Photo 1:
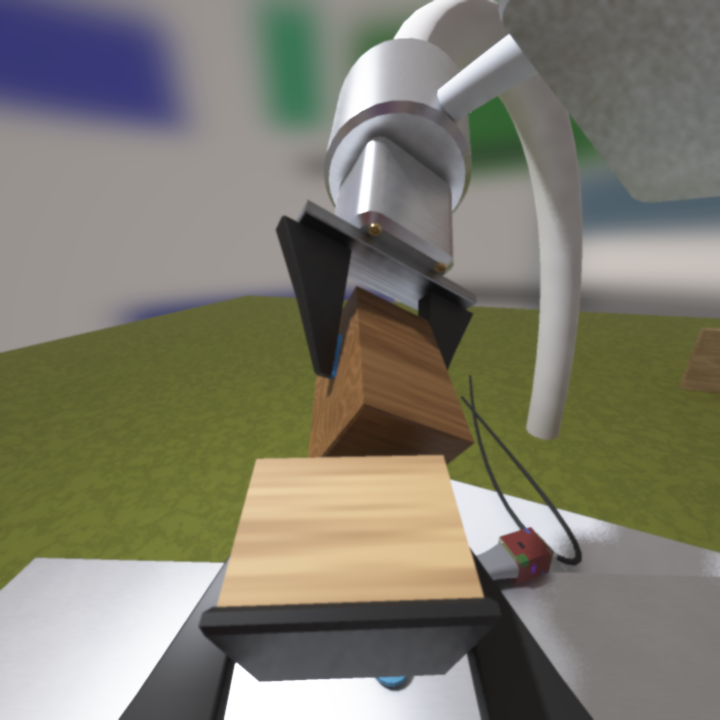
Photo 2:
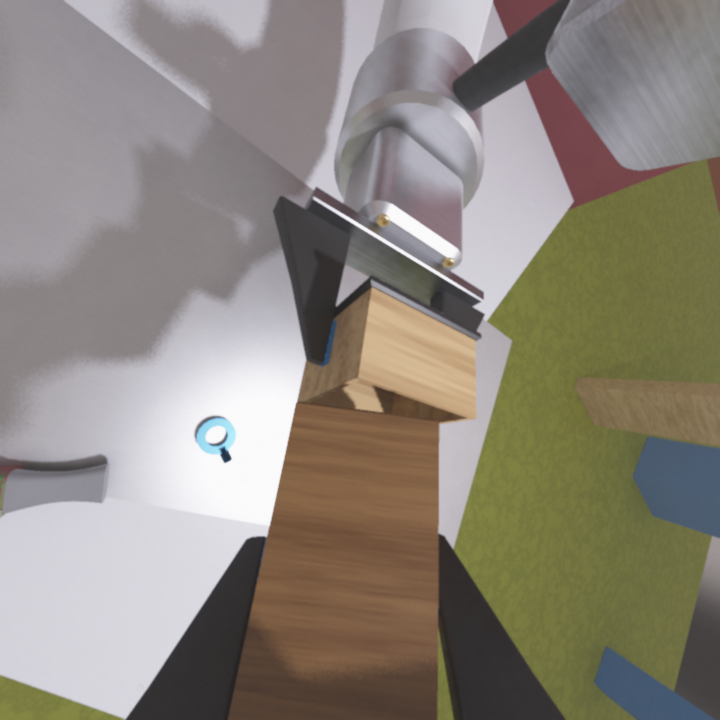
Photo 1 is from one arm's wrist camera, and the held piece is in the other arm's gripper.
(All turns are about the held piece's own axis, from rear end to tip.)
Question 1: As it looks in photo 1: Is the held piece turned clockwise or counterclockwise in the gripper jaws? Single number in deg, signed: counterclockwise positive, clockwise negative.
+2
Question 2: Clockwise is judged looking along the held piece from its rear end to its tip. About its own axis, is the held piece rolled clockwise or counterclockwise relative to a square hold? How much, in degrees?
2 deg clockwise
